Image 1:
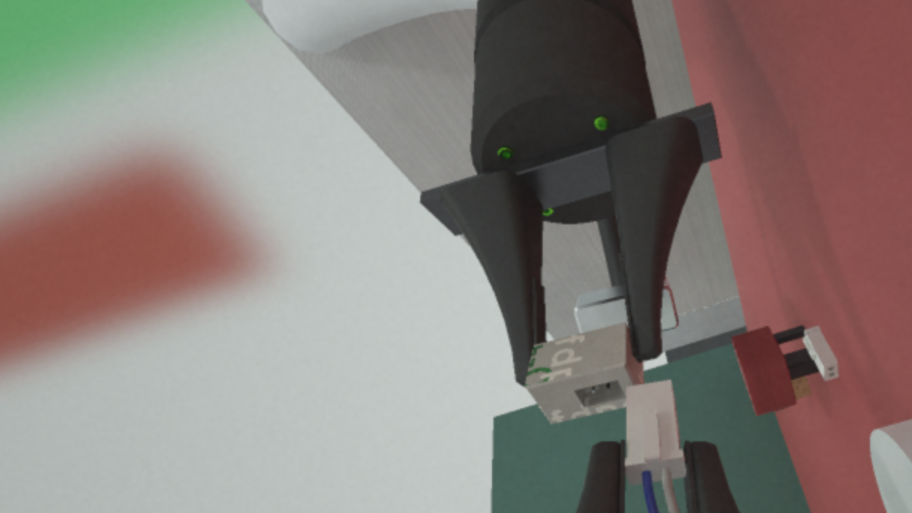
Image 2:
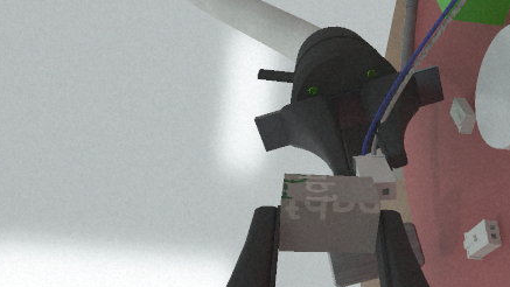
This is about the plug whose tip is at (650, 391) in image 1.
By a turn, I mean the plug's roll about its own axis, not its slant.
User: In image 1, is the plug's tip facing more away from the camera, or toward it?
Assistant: Away
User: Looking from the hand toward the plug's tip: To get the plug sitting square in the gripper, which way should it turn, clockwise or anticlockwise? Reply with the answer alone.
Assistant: Clockwise
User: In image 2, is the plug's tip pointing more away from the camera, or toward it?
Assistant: Toward
